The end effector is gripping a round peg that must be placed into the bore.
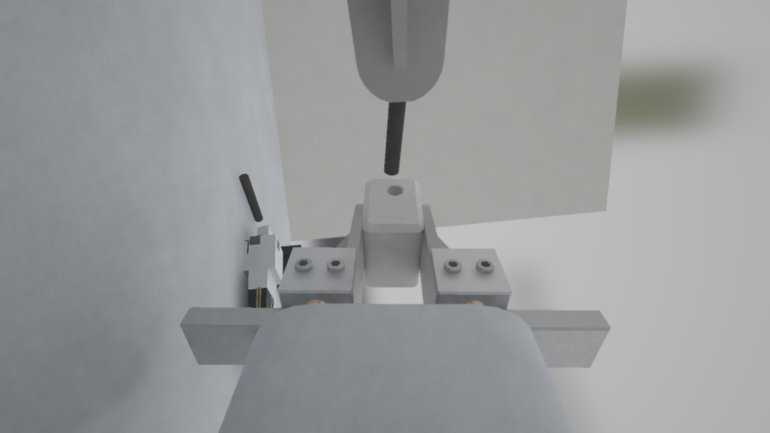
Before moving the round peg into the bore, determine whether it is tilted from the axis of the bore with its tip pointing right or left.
Left
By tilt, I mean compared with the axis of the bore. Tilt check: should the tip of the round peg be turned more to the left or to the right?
right
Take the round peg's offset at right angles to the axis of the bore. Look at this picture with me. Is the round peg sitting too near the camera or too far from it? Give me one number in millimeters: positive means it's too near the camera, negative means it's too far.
+4.4 mm
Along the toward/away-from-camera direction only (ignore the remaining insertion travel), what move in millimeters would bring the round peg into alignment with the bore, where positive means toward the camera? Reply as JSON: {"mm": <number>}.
{"mm": -4.4}
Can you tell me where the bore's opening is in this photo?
(394, 189)
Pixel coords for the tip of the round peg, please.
(391, 171)
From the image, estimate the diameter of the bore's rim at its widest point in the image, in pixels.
16
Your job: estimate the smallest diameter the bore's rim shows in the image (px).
10
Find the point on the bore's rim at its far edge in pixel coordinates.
(395, 184)
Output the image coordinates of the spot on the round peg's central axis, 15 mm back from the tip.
(395, 126)
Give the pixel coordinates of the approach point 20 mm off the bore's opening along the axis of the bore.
(396, 136)
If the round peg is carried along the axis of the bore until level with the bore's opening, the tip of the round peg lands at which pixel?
(390, 197)
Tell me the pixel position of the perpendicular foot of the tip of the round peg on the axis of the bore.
(395, 163)
